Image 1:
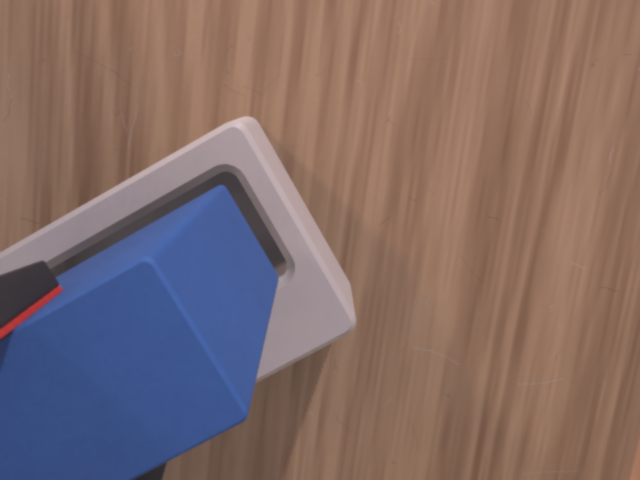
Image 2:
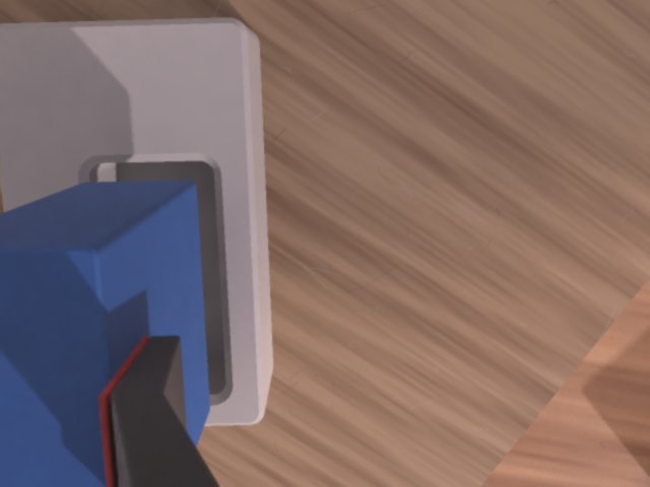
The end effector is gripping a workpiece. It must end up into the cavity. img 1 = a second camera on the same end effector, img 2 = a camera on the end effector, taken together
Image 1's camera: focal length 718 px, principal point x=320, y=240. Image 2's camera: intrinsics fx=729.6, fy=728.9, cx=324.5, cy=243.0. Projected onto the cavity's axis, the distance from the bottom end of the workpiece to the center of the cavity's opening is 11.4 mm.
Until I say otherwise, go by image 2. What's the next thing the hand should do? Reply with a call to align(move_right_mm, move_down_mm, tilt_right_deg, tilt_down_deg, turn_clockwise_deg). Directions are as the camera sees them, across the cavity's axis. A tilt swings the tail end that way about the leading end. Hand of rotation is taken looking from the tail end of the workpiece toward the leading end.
align(-0.1, -0.9, 0, 0, 0)
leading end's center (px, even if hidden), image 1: x=149, y=289
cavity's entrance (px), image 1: x=157, y=278
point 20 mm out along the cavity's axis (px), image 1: x=136, y=302
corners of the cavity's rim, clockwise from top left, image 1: x=23, y=284, x=230, y=167, x=291, y=273, x=89, y=383
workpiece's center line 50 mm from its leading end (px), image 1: x=75, y=374
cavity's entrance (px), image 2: x=157, y=284
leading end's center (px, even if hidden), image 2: x=147, y=301
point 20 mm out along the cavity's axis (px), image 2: x=136, y=309
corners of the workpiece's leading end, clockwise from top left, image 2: x=81, y=184, x=194, y=181, x=208, y=411, x=103, y=414
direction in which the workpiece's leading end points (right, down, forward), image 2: [0.00, -0.20, 0.98]
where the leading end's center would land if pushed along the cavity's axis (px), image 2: x=158, y=288
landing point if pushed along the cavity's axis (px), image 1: x=160, y=276
